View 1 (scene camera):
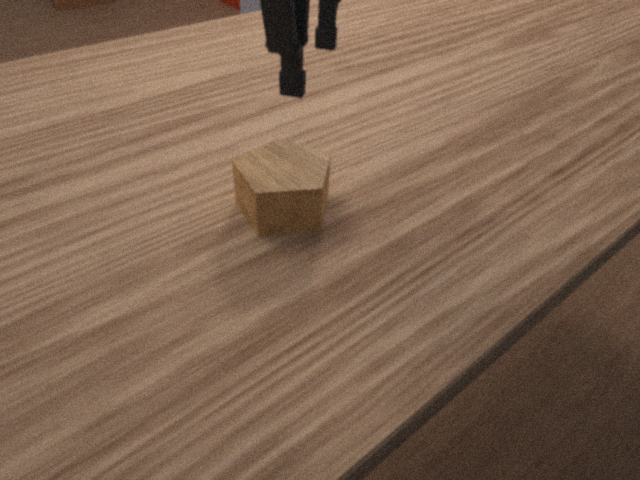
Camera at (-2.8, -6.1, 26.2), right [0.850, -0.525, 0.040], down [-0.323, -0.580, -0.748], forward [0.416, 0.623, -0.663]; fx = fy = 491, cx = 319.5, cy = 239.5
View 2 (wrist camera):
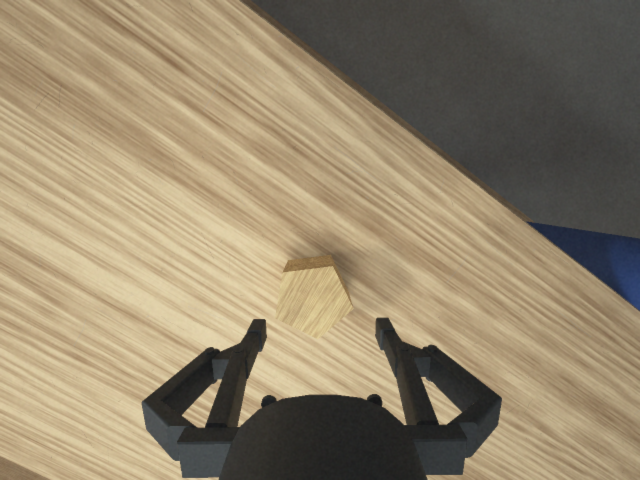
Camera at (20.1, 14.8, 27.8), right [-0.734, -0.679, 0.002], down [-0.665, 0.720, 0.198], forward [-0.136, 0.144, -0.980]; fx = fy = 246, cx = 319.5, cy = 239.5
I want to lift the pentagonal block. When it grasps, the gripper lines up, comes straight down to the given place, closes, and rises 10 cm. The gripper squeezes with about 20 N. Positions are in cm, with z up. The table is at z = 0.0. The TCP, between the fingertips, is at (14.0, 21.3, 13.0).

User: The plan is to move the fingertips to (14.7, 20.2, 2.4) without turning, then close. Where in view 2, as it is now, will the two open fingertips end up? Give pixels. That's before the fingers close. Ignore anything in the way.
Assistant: (289, 263) and (356, 262)

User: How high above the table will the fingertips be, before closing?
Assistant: 2.4 cm

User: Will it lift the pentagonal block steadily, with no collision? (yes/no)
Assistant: no

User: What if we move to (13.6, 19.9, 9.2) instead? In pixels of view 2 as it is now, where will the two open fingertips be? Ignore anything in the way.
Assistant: (291, 294) and (380, 293)

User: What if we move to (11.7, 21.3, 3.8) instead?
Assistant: (301, 293) and (370, 292)
